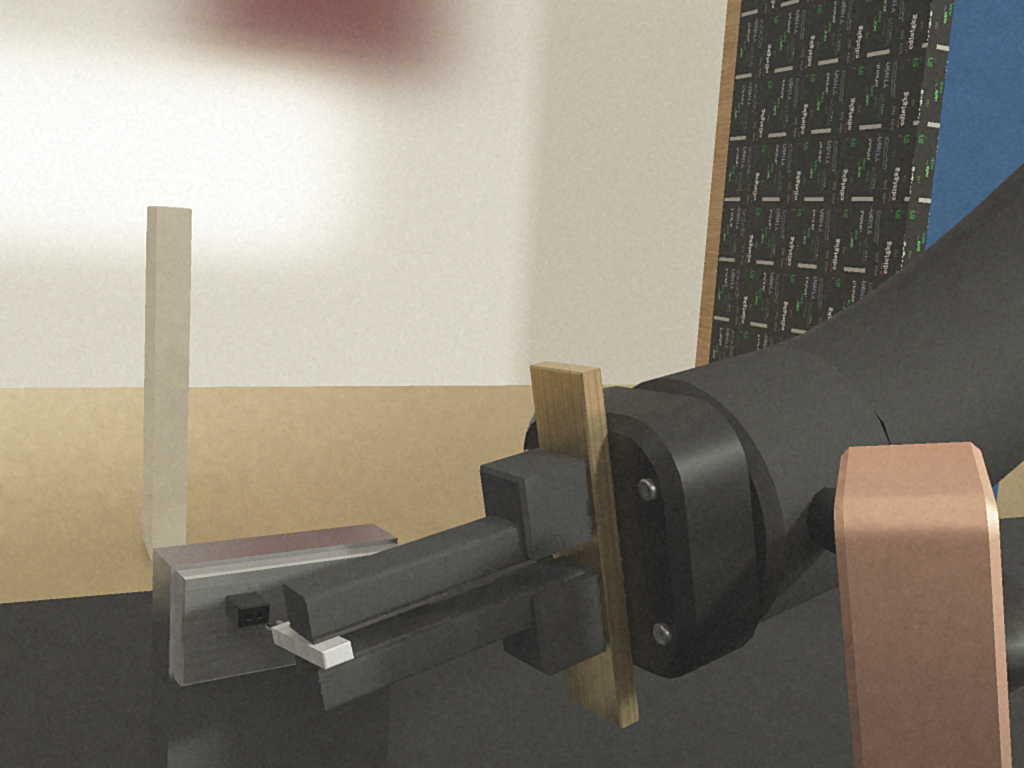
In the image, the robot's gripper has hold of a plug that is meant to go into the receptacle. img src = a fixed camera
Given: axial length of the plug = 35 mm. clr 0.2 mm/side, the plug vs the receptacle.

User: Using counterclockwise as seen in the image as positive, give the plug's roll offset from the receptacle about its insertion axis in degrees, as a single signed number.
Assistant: 11

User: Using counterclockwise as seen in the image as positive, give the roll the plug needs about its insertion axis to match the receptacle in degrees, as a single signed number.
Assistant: -11

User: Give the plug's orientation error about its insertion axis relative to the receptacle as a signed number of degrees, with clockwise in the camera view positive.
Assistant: -11°

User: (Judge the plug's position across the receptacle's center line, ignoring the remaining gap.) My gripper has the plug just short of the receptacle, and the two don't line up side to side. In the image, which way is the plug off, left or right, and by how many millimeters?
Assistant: Right, 2 mm

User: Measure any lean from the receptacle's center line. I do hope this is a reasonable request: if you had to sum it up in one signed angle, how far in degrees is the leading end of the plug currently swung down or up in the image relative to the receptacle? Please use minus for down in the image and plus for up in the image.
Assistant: -10°
